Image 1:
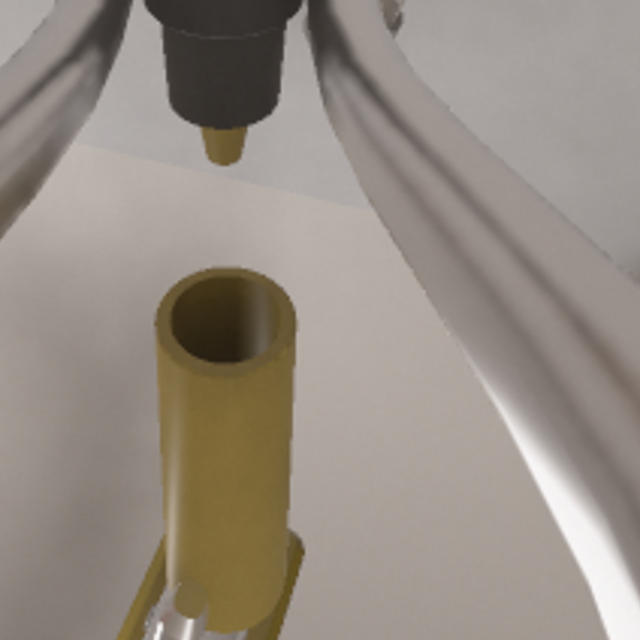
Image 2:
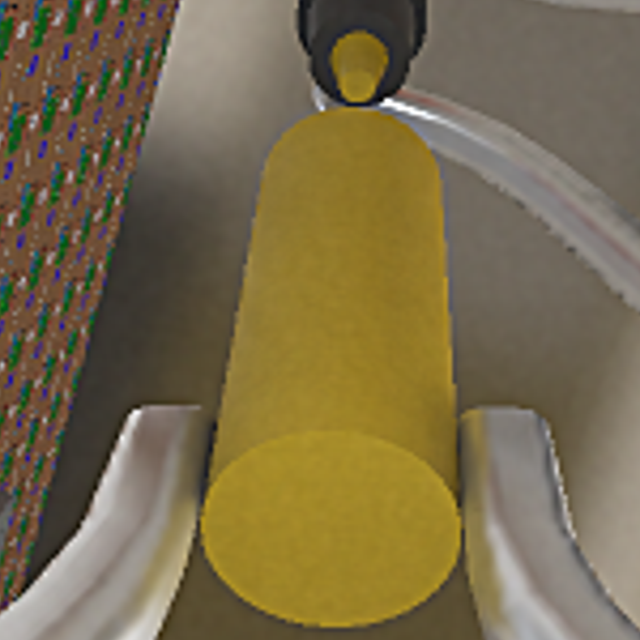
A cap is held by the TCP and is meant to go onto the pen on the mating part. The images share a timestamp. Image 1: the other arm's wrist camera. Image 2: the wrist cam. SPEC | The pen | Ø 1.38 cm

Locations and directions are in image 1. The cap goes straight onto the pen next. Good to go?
Yes. It's lined up and straight, so slide it straight on.
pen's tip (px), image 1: [224, 154]
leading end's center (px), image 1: [225, 317]
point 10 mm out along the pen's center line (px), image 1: [224, 220]
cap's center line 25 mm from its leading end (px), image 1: [226, 448]
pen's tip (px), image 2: [357, 86]
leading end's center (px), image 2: [351, 189]
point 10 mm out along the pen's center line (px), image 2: [355, 122]
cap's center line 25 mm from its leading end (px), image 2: [343, 323]
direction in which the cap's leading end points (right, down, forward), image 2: [0.03, -0.58, 0.81]
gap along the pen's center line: 26 mm
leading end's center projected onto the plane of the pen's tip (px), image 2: [357, 87]
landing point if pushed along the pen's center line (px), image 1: [225, 154]
